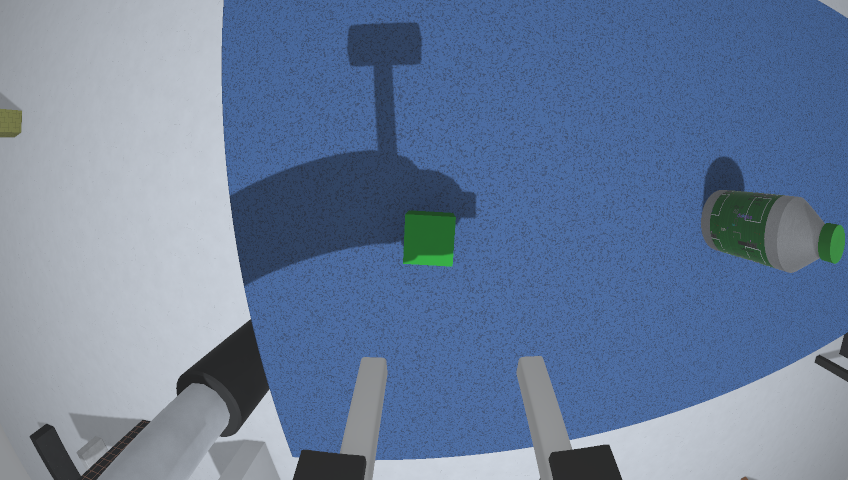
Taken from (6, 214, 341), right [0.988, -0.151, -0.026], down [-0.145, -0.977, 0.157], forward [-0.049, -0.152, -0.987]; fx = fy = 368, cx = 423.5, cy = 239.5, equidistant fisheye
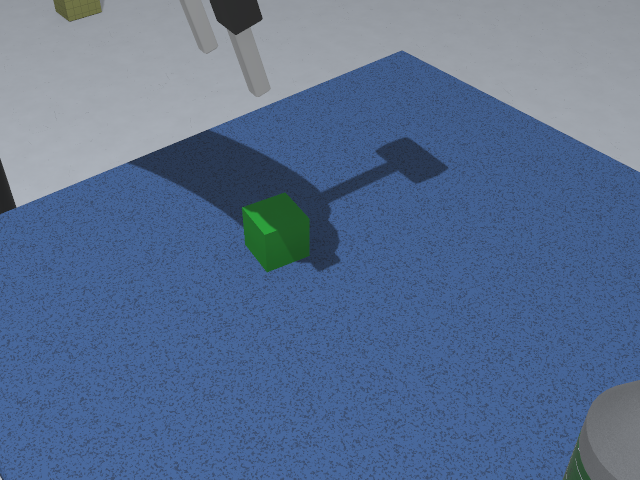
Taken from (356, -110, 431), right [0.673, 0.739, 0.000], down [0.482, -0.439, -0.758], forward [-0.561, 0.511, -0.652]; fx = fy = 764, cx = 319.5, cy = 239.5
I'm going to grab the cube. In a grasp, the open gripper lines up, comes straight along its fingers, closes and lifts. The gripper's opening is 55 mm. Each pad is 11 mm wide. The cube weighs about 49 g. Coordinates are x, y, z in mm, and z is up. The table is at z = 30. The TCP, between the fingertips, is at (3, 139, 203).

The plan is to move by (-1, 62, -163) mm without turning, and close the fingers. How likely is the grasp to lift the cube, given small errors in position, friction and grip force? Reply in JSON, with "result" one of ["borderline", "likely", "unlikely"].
{"result": "borderline"}
